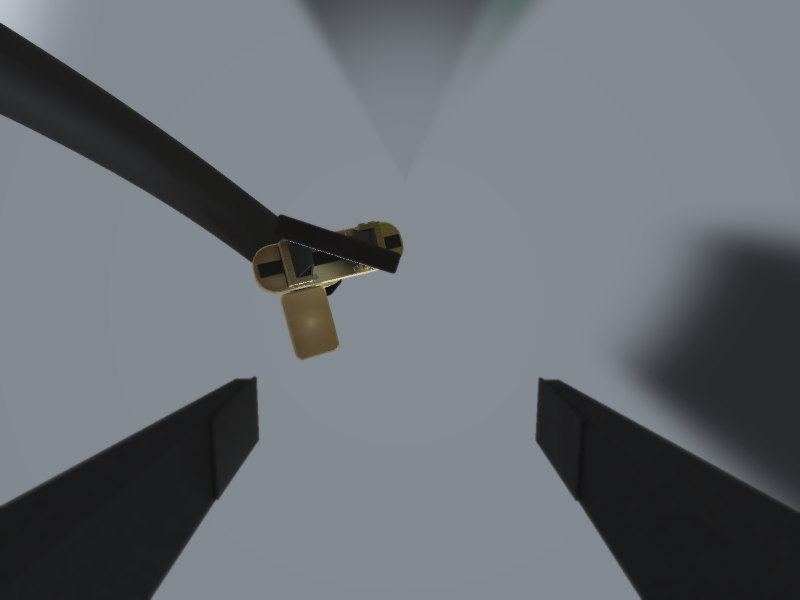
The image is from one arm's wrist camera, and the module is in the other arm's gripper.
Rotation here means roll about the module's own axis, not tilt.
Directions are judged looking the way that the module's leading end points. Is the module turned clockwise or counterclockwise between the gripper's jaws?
Counterclockwise

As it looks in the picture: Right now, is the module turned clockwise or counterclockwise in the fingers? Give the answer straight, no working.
Clockwise

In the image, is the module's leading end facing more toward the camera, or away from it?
Toward
